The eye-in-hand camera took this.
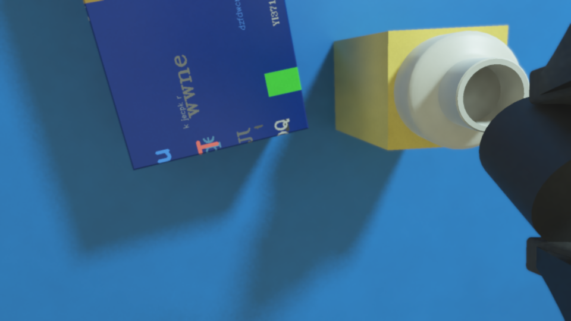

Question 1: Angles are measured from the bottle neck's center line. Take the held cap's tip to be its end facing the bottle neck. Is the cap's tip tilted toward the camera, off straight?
Yes.
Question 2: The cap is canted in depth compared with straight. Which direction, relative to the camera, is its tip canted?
Toward the camera
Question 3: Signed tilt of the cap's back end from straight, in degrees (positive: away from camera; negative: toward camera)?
+4°
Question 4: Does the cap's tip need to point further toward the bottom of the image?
Yes
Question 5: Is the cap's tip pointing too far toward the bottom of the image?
No
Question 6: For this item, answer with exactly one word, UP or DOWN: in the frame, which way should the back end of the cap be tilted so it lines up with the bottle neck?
UP
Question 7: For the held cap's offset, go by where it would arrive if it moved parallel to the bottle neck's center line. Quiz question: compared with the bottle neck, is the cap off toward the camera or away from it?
Away from it
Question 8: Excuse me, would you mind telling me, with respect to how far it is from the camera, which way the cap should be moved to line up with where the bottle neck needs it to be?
Nearer the camera
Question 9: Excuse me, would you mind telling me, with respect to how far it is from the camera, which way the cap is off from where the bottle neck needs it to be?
Too far from the camera
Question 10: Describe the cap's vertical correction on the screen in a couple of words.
Move it up
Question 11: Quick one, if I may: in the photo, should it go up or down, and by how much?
Up, 10 mm
